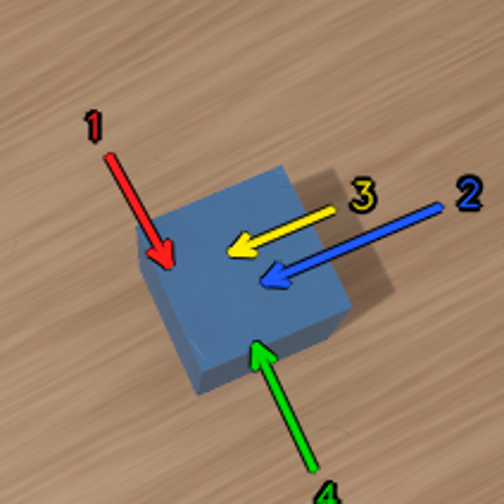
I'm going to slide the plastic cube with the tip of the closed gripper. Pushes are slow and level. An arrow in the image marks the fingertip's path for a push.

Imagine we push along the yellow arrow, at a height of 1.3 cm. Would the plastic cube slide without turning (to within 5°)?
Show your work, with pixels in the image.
The push goes from [332, 209] to [232, 252].
In the image, it goes mostly left.
The center of mass is at [237, 286]. Projected to the push's height, it's at [235, 293].
The push's line passes above the center of mass.
Pushing left, above the center of mass, turns it counterclockwise.
Answer: No.
